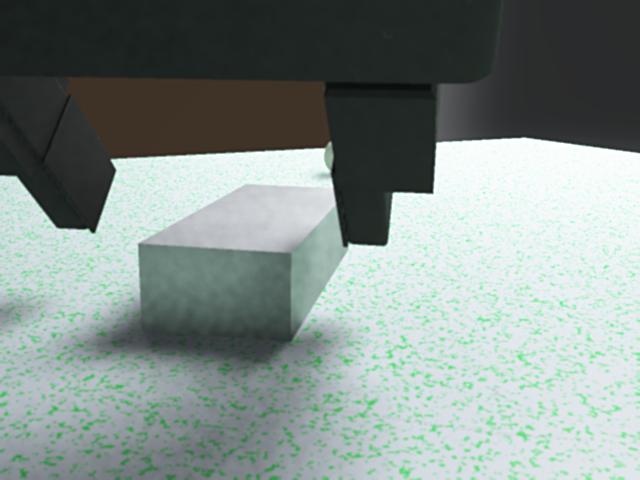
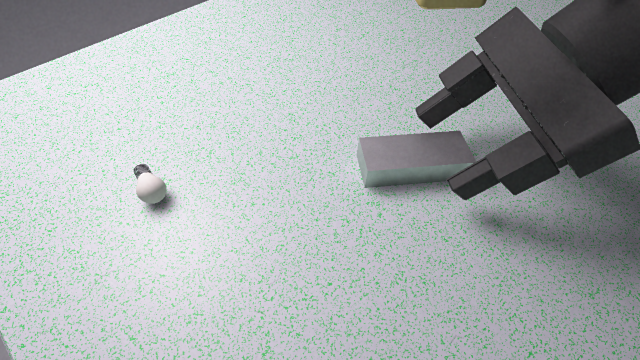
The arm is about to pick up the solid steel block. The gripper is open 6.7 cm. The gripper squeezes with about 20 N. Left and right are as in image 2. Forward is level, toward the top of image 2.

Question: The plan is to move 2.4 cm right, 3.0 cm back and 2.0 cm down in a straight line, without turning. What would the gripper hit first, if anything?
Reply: The solid steel block
